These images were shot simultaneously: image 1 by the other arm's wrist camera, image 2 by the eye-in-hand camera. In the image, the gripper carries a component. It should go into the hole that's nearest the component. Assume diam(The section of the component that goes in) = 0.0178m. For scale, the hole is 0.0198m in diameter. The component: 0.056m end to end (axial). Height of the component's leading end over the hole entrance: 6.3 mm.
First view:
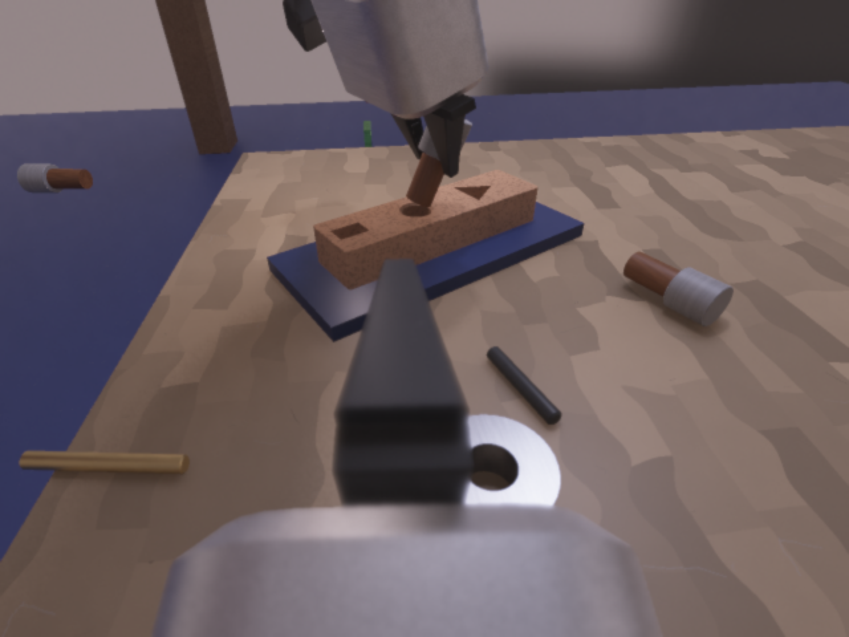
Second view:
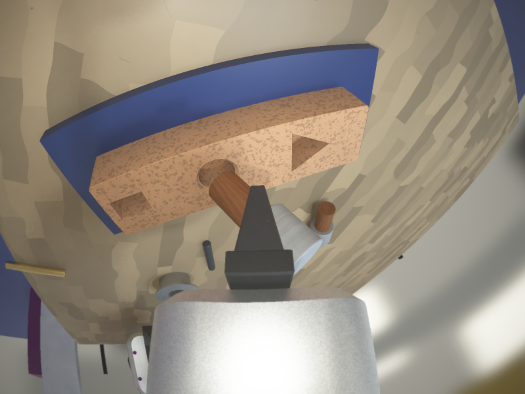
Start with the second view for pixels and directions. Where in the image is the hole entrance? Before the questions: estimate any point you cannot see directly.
[217, 176]
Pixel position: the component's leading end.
[222, 185]
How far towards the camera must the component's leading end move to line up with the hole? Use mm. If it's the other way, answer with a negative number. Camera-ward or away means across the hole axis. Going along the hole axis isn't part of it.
0.9
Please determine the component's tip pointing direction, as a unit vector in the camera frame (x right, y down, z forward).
[-0.68, -0.61, 0.41]
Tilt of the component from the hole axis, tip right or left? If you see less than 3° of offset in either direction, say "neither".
left
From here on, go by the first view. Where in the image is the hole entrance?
[416, 209]
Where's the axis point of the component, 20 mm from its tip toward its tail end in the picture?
[430, 171]
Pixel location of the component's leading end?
[418, 200]
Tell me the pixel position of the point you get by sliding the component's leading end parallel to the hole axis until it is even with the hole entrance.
[418, 209]
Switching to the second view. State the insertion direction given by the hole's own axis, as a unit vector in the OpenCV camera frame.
[-0.34, -0.71, 0.62]
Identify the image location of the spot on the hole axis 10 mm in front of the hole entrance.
[222, 189]
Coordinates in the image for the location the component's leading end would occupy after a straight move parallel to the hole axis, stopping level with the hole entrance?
[220, 177]
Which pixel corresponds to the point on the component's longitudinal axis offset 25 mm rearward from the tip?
[255, 216]
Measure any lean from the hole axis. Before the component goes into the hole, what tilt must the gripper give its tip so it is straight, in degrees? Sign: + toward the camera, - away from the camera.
-8°
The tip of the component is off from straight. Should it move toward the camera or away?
away
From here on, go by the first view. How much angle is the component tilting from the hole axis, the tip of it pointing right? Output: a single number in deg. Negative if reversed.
-23
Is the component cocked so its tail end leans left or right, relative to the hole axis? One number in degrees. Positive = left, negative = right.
-23
